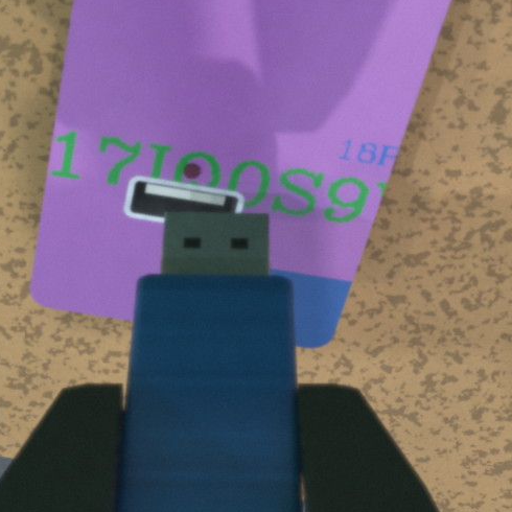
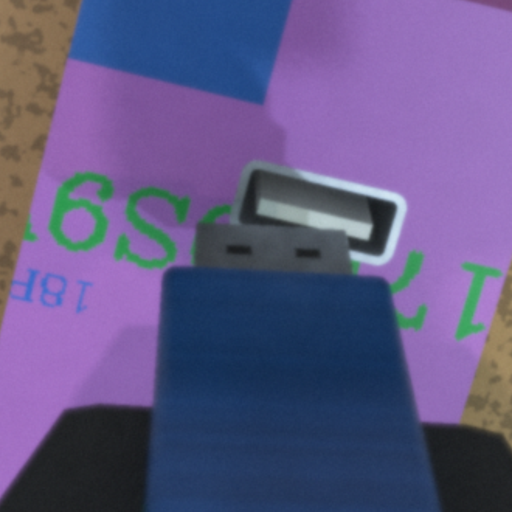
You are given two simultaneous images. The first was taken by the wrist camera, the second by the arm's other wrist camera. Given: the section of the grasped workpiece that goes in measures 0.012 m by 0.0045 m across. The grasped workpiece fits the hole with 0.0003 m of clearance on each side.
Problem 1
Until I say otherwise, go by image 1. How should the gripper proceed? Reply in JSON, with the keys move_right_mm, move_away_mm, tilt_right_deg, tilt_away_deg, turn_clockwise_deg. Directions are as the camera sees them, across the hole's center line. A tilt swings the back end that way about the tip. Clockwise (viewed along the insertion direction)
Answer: {"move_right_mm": -4.0, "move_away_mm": 1.5, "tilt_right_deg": 0, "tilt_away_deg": 0, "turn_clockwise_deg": 11}
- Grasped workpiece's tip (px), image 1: (216, 226)
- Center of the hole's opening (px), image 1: (183, 204)
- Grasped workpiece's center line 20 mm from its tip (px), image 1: (213, 350)
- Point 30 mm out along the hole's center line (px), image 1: (172, 390)
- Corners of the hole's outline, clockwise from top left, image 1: (135, 179), (239, 196), (230, 228), (129, 212)
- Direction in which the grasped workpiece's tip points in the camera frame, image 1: [0.02, -0.58, 0.81]
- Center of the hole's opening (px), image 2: (317, 212)
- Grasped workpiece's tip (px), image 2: (269, 251)
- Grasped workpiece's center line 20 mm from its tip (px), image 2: (277, 358)
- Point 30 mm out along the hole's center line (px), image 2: (340, 371)
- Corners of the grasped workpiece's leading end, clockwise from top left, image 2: (196, 220), (346, 228), (342, 281), (192, 273)
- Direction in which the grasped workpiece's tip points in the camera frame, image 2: [-0.03, -0.27, 0.96]
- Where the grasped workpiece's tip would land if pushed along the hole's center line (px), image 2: (267, 225)
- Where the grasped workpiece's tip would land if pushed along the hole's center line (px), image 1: (217, 196)

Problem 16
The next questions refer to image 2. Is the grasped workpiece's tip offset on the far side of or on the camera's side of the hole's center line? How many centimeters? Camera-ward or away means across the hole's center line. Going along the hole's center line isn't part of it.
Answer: 0.07 cm to the far side
